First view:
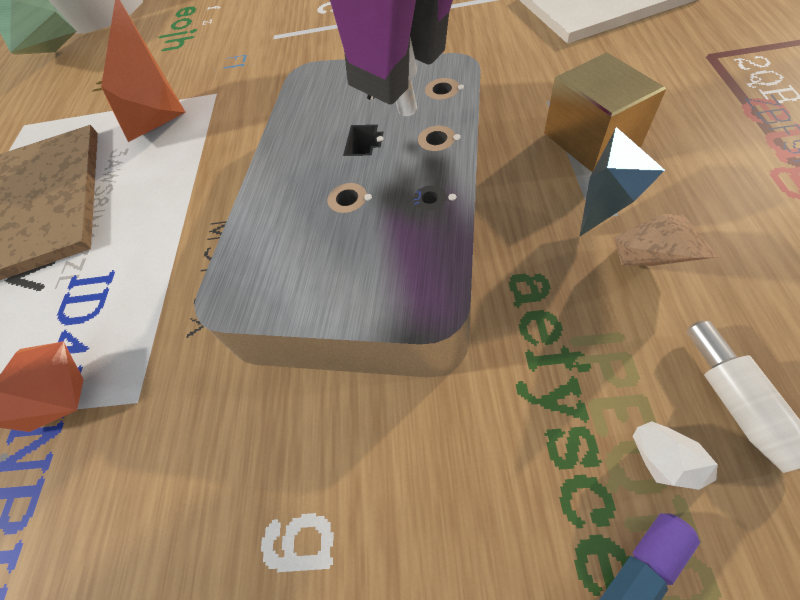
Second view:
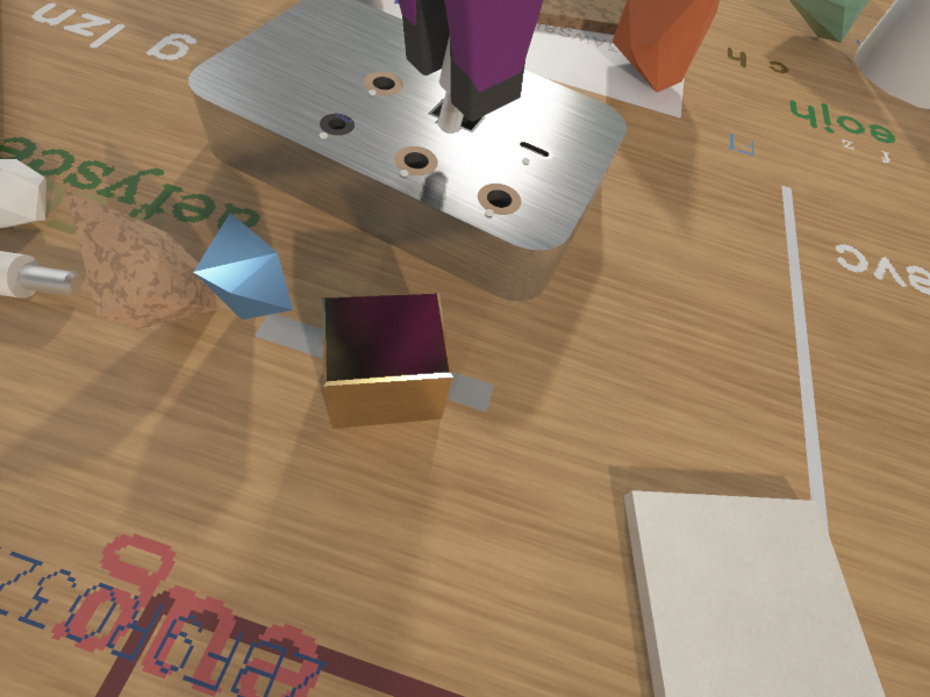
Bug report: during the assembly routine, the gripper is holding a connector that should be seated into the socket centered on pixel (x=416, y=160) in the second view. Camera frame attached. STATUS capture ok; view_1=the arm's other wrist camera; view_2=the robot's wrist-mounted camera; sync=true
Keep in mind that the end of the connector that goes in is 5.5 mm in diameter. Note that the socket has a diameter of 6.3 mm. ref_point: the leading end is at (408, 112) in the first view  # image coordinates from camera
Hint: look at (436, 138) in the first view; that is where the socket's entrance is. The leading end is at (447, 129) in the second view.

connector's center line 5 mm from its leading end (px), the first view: (404, 95)
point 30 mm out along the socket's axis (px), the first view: (430, 32)
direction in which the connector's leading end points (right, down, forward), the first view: [0.24, 0.58, 0.78]
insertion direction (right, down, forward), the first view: [0.13, 0.51, 0.85]
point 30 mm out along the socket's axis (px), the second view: (425, 37)
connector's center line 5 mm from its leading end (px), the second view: (452, 110)
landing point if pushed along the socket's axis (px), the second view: (445, 149)
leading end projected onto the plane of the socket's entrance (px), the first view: (410, 129)
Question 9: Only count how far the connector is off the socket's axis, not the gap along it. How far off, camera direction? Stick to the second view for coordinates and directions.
5.7 mm too far from the camera.
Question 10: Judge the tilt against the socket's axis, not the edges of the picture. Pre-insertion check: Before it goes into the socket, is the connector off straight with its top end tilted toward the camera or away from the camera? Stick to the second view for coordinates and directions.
Its top end is tilted 4.6° away from the camera.
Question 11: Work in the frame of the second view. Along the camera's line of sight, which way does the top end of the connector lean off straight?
Away from the camera
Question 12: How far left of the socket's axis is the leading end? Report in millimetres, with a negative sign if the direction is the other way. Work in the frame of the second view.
-7.0
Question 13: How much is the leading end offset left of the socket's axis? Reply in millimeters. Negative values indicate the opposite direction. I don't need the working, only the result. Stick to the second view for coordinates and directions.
-7.0
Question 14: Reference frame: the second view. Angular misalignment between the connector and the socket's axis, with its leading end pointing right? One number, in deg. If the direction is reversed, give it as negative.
-7.2
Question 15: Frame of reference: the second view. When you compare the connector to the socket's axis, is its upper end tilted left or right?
right
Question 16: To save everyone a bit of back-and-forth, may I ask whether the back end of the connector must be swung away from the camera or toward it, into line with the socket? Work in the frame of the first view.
Toward
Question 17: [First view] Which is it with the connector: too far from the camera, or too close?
Too far from the camera, 5.1 mm.
